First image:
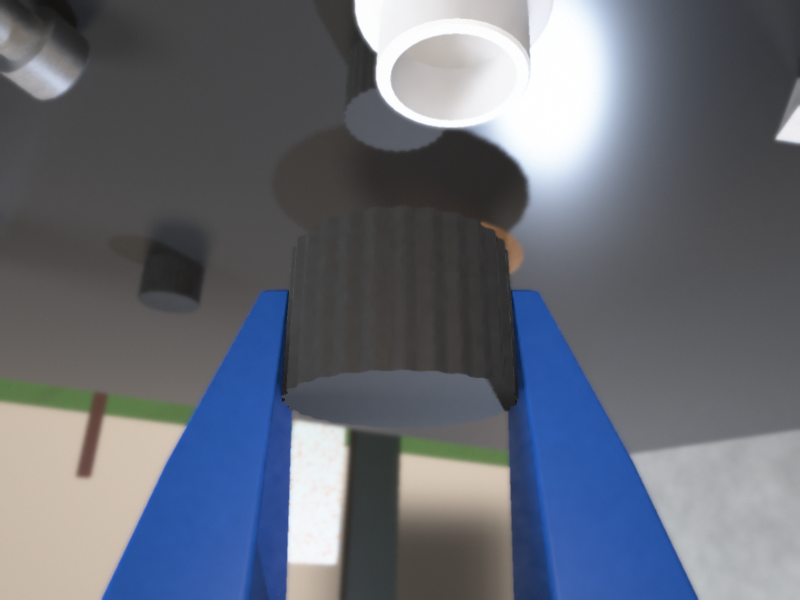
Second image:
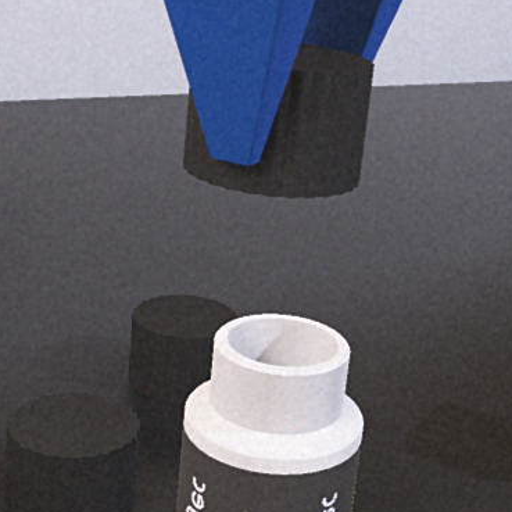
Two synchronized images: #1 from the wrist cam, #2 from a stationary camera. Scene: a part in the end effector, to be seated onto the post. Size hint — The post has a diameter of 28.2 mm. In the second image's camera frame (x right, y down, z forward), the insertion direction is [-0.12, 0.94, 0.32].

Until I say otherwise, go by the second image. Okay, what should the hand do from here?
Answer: Swing the part's back end 2° closer to the camera, pivoting on its leading end. Shift the part 5.8 mm right and 6.7 mm farther from the camera. Then push it straight on.
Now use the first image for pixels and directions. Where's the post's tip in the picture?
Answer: (453, 80)
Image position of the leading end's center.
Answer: (400, 261)
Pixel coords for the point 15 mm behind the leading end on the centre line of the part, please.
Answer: (400, 352)
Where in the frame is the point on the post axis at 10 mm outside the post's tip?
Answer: (452, 126)
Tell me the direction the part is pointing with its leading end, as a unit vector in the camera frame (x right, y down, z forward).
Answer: [0.00, -0.92, 0.39]
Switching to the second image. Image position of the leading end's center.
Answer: (271, 172)
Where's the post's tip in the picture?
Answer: (282, 341)
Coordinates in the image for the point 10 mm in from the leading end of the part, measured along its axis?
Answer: (277, 121)
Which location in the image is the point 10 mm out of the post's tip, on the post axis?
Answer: (287, 297)
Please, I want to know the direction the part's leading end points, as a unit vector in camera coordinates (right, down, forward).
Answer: [-0.12, 0.95, 0.29]
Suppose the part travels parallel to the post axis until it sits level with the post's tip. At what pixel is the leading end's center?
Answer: (253, 352)
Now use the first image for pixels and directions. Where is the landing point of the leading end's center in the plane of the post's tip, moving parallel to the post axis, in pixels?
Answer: (407, 69)
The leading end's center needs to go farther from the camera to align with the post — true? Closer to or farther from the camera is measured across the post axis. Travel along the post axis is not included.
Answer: Yes
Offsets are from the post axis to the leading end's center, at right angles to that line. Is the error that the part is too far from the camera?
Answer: No
